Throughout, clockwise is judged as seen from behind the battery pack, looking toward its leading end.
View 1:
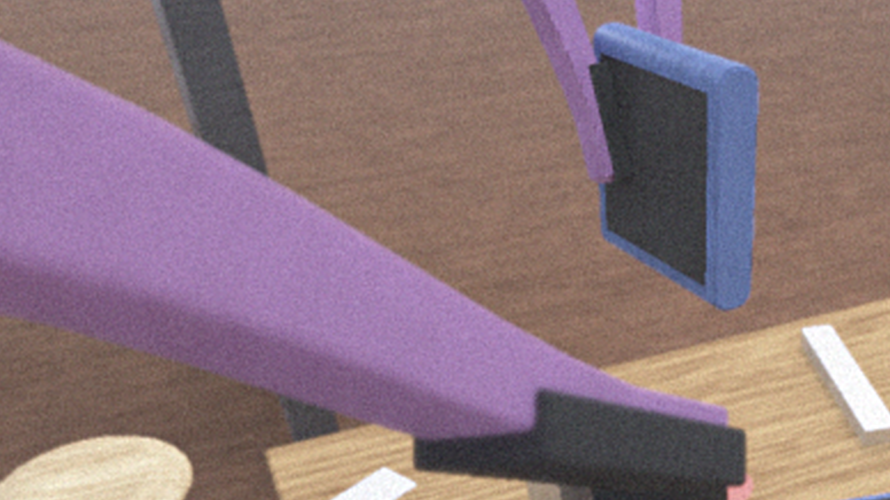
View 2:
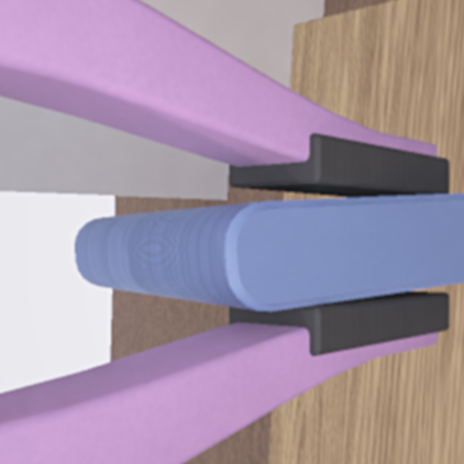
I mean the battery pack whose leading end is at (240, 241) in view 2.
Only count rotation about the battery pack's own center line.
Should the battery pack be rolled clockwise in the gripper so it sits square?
Yes

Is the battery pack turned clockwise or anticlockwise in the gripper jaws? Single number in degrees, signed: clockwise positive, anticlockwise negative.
-4
